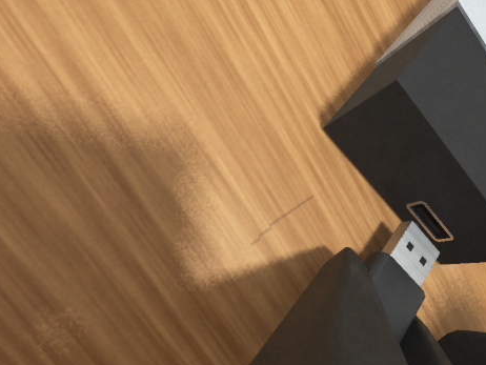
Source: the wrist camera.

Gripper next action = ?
It's lined up and straight, so slide it straight in.
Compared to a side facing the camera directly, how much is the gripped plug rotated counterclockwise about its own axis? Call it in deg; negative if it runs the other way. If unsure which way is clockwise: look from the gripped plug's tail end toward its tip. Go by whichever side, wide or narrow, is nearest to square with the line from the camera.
-33.4
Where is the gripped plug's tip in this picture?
(420, 237)
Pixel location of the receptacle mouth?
(429, 222)
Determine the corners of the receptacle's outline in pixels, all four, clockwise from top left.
(408, 206), (422, 203), (451, 237), (436, 239)
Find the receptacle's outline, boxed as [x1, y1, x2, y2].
[408, 203, 451, 239]
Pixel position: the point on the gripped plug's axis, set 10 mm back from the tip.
(401, 267)
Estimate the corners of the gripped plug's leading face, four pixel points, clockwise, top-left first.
(400, 222), (412, 219), (440, 252), (427, 253)
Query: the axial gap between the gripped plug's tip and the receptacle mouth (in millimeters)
5
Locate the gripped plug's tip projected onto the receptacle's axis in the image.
(420, 237)
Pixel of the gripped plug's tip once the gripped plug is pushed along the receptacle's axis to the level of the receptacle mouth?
(429, 222)
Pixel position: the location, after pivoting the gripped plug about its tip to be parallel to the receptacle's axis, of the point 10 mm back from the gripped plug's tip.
(401, 267)
